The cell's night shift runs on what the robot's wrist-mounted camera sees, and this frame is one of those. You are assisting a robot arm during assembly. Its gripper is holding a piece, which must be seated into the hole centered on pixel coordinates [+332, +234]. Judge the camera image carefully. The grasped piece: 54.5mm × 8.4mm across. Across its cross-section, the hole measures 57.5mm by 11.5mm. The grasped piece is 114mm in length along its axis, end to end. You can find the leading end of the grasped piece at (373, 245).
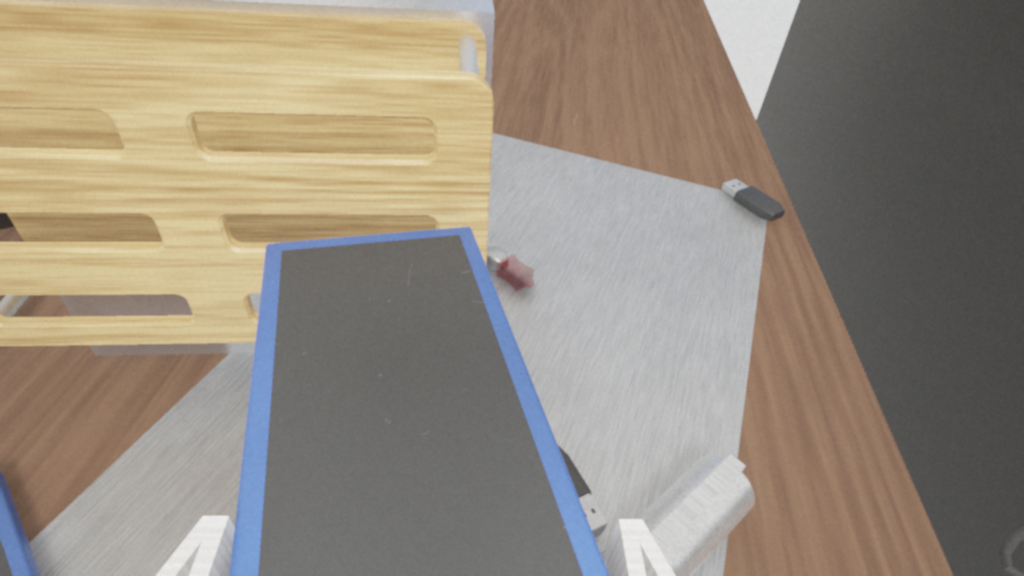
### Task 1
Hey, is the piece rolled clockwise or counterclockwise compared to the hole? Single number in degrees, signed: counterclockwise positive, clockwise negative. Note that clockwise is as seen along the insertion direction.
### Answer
-1
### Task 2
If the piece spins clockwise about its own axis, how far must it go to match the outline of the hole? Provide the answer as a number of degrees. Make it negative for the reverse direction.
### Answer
-1
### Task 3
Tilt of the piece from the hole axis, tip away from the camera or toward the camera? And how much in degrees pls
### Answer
away, 7°
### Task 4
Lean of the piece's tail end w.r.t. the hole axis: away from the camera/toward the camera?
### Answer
toward
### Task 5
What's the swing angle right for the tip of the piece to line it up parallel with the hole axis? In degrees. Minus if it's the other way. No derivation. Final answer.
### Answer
9
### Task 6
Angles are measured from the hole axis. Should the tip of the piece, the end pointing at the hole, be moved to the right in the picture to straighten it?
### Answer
Yes
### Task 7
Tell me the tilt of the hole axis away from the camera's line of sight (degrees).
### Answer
38°
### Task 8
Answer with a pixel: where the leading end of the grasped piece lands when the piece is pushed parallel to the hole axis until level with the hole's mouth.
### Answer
(375, 234)
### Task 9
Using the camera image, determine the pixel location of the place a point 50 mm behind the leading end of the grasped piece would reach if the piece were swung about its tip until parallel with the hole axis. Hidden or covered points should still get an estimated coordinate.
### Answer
(351, 390)
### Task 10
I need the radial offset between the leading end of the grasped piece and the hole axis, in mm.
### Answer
11.7 mm
